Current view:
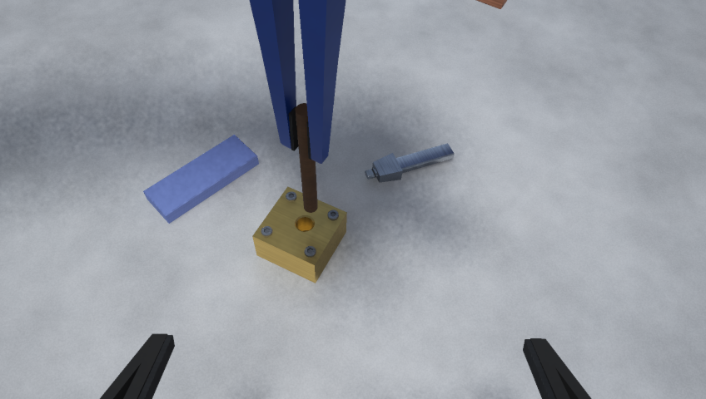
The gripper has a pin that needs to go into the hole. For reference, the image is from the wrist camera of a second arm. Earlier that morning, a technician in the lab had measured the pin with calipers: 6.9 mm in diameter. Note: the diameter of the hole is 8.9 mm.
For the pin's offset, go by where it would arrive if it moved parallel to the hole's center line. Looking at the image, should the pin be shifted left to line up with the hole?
Yes
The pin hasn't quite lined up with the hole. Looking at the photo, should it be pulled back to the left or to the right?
It should be pulled back to the left.
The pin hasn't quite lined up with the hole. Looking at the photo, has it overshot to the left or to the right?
It has overshot to the right.
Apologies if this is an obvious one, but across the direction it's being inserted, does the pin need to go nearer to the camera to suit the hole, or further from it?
further
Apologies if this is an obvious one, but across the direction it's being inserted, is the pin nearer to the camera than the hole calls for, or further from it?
nearer
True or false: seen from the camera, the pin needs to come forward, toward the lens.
False
